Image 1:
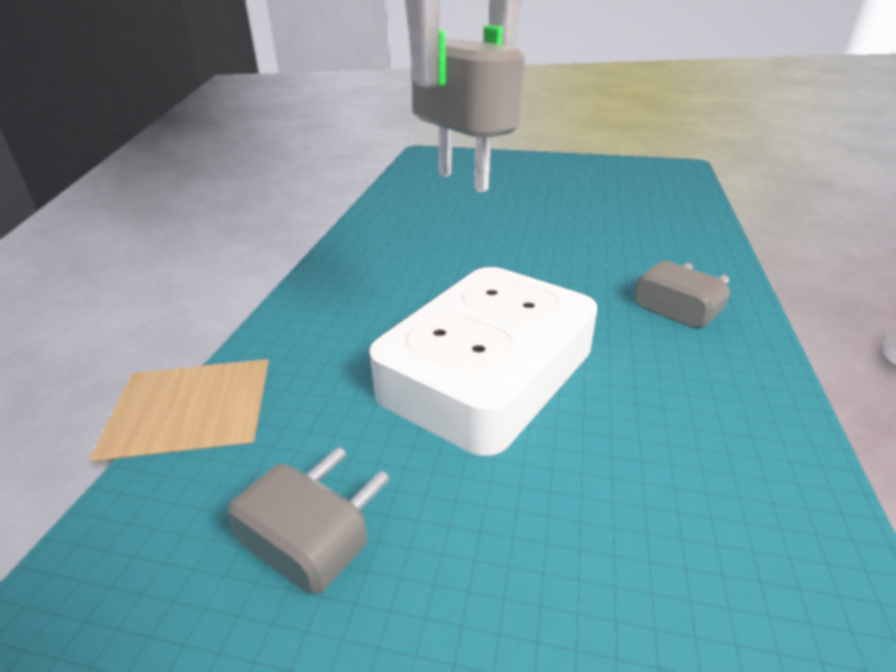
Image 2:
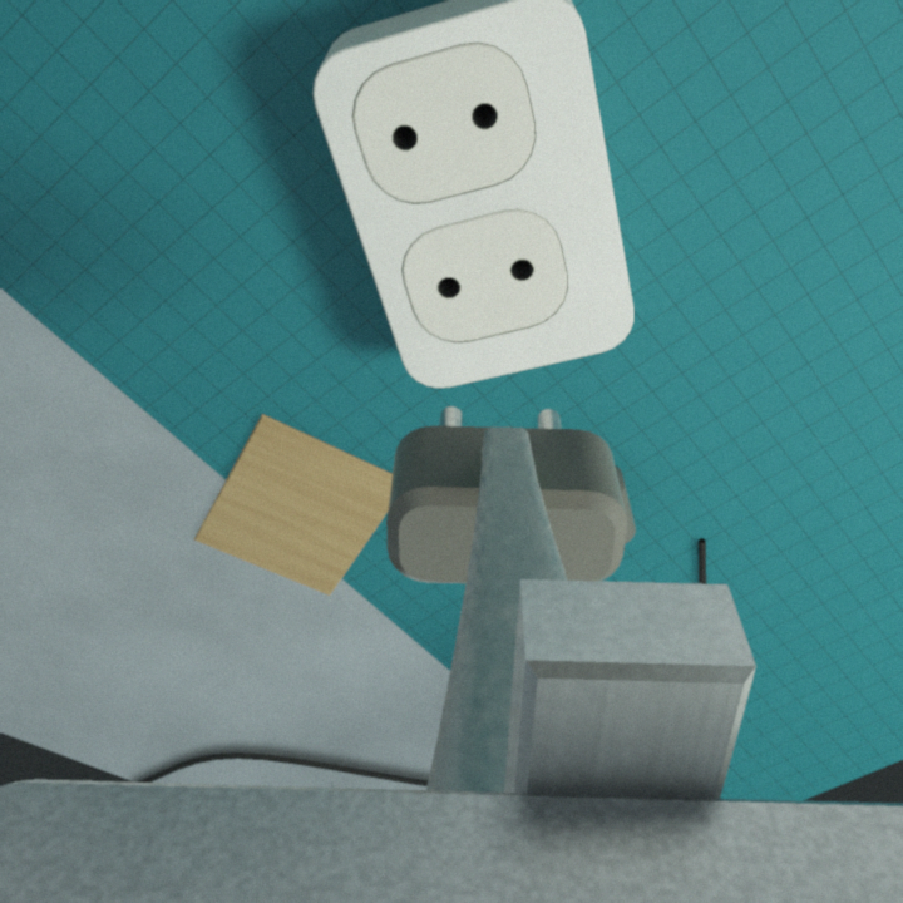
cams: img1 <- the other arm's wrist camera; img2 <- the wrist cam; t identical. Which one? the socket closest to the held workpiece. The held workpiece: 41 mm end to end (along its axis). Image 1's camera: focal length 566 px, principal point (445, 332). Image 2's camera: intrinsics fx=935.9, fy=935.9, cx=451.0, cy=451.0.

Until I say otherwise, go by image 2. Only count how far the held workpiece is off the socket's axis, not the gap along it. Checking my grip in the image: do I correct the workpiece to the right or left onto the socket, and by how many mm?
Left, 1.6 mm
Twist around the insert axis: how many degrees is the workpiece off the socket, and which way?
16°, clockwise
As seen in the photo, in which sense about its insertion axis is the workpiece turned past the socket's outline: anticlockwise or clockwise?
clockwise
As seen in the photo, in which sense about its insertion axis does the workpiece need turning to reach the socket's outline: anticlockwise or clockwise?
anticlockwise
